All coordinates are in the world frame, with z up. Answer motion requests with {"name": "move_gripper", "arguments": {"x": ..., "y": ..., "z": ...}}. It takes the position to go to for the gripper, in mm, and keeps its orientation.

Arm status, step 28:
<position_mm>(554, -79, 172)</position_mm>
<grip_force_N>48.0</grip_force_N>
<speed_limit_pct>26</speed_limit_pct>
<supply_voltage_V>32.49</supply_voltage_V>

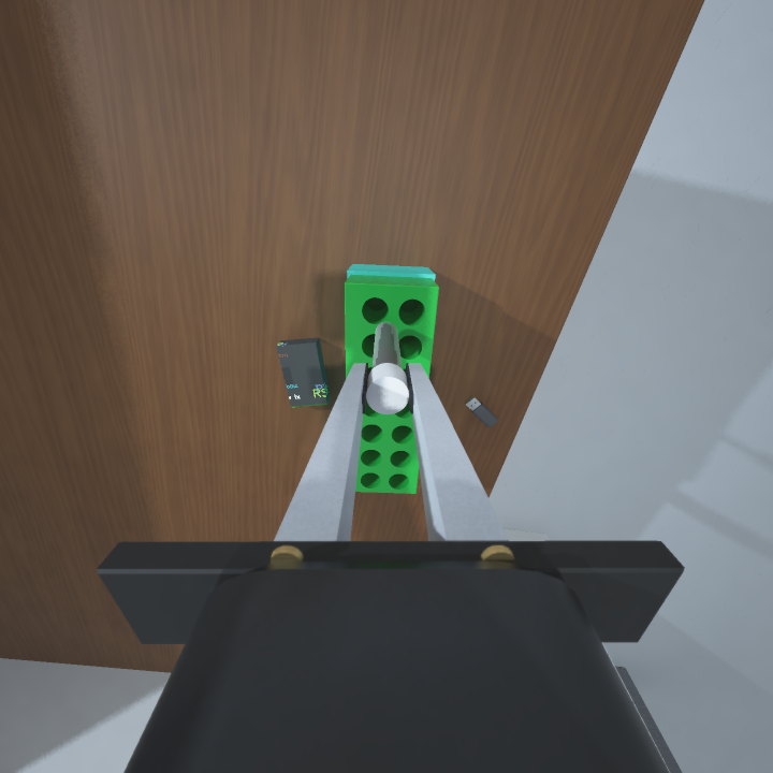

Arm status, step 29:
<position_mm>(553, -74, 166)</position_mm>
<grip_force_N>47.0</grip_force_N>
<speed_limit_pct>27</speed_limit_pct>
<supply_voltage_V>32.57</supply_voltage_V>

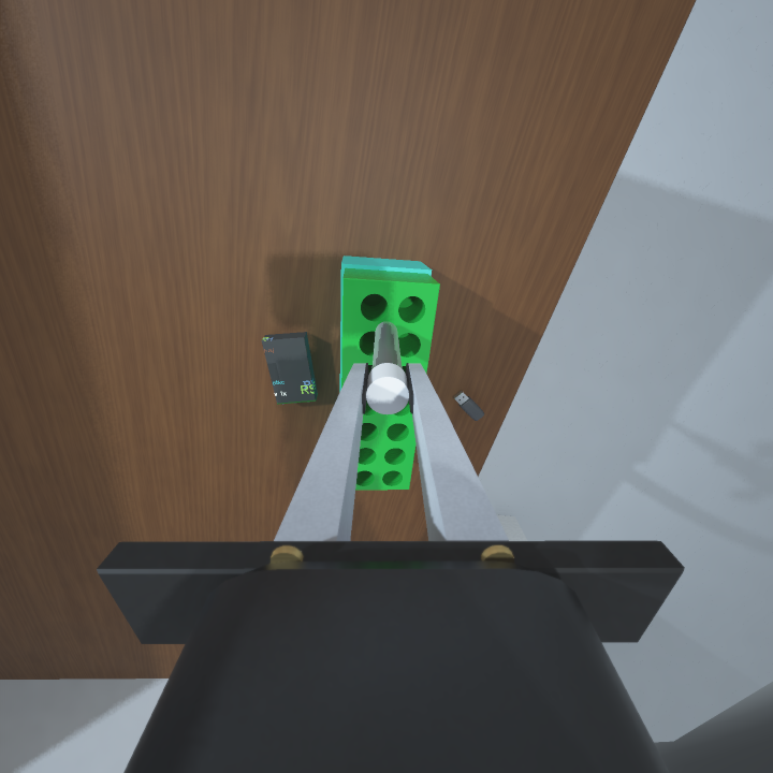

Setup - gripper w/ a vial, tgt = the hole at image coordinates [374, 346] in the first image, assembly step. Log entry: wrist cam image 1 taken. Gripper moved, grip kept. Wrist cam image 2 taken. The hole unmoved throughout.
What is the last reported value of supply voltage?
32.57 V
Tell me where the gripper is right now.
(553, -74, 166)
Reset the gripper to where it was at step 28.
{"name": "move_gripper", "arguments": {"x": 554, "y": -79, "z": 172}}
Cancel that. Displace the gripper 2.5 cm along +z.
{"name": "move_gripper", "arguments": {"x": 553, "y": -74, "z": 191}}
